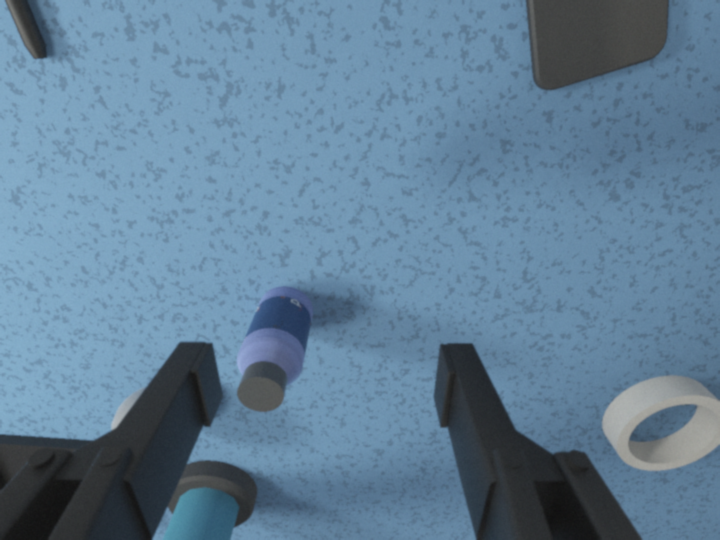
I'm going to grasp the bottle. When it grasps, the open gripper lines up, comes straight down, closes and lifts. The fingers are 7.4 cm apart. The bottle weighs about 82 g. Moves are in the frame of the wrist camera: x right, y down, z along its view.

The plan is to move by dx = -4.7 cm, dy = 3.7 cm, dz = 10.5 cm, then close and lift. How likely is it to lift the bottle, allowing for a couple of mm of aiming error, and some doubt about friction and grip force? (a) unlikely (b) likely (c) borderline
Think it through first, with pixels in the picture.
Open fingertips: (203, 387) and (325, 388)
Their height above the table: 8.9 cm
Way in: clear.
The fingers overlap it by 0.5 cm from their tips.
Width at the pads: 2.7 cm
Once gripped, the pads press on it head-on.
Weight: about 82 g
Center of mass: (276, 340), 0.1 cm horizontally from the middle of where it's gripped
The pads can hold that.
Answer: b
